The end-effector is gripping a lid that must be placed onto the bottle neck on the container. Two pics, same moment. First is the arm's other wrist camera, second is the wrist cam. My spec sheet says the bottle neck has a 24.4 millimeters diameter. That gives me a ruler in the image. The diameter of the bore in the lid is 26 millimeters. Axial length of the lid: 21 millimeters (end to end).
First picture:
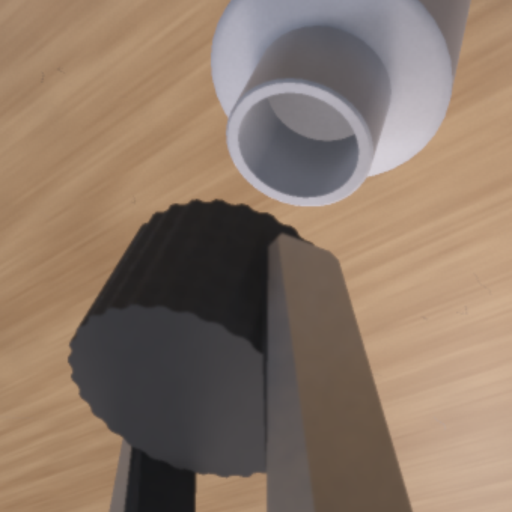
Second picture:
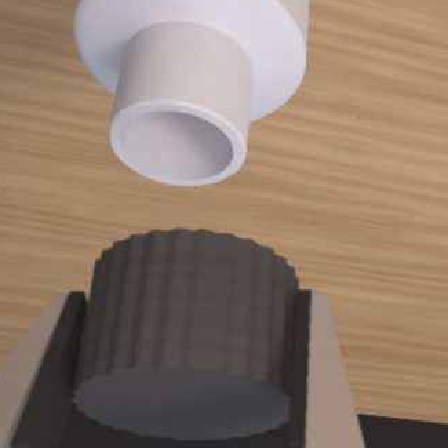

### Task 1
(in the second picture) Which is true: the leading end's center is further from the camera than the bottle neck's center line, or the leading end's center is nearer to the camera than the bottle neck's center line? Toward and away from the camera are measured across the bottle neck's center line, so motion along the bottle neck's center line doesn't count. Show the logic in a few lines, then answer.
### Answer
The second picture: leading end at (198, 280), bottle neck at (177, 147)
The first picture: leading end at (233, 288), bottle neck at (297, 147)
Let g be the gap along the axis, d the offset away from the second picture's camera, and s the offset to the right in the second picture
s ≈ 6.5 mm
In the second picture it looks 20.2 mm out along the axis: 0.8 g + 0.6 d - 0.02 s = 20.2
In the first picture it looks -0.4 mm across the axis (right is positive): -0.87 d - 0.49 s = -0.4
Solving: g = 27.8 mm, d = -3.2 mm
=> nearer
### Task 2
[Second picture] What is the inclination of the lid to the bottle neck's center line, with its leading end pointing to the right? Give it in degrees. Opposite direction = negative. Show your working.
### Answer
Leading end at (198, 280)
20 mm back along its center line: (186, 401)
If it were straight, that would be at (183, 401)
The difference has a component of 3.9 px to the right
At about 6.94 px/mm, that's 3.9 / 6.94 = 0.6 mm
Its rear end leans asin(0.6 / 20) = 2° that way, so its leading end points to the left
=> -2
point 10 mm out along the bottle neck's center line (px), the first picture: (282, 182)
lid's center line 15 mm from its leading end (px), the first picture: (198, 364)
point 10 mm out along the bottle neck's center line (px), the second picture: (170, 193)
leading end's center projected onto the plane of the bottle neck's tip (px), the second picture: (215, 142)
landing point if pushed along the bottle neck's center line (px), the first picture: (281, 178)
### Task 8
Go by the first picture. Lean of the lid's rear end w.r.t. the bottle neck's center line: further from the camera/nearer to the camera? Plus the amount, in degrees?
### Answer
1° further
